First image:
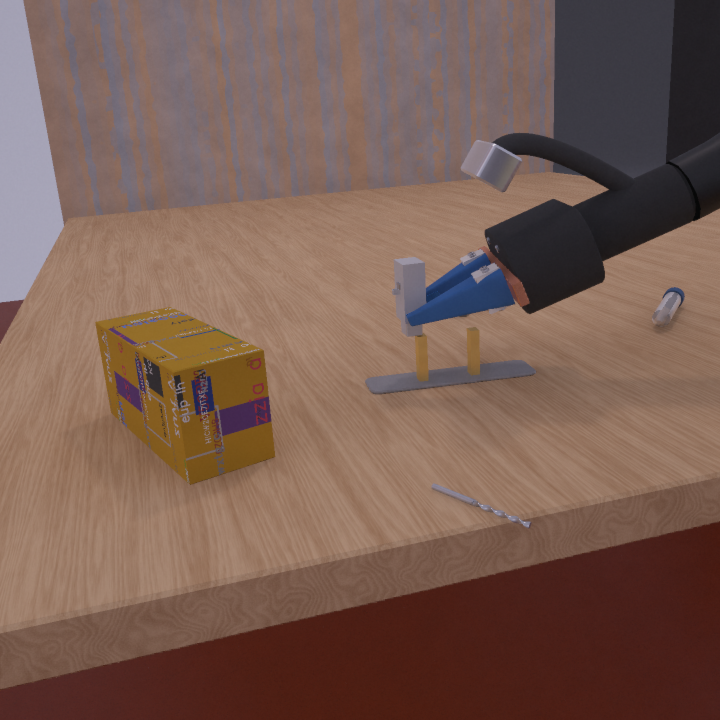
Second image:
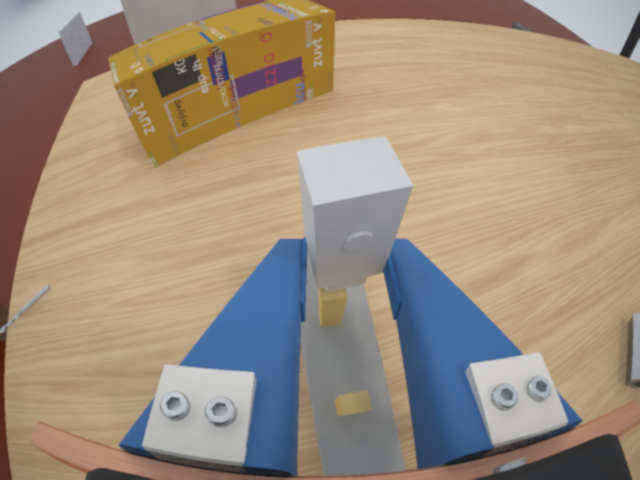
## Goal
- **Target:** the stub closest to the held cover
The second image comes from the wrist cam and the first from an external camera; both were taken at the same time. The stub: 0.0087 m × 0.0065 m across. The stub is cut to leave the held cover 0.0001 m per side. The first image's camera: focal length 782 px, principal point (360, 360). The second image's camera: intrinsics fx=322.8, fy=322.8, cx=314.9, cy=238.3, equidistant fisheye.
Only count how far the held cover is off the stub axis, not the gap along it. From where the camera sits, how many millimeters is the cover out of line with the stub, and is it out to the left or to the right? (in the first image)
6.1 mm, to the left
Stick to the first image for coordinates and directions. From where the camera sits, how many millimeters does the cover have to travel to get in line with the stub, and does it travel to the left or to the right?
6.1 mm, to the right
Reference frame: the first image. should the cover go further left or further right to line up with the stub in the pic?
further right
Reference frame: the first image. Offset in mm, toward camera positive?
-2.8 mm
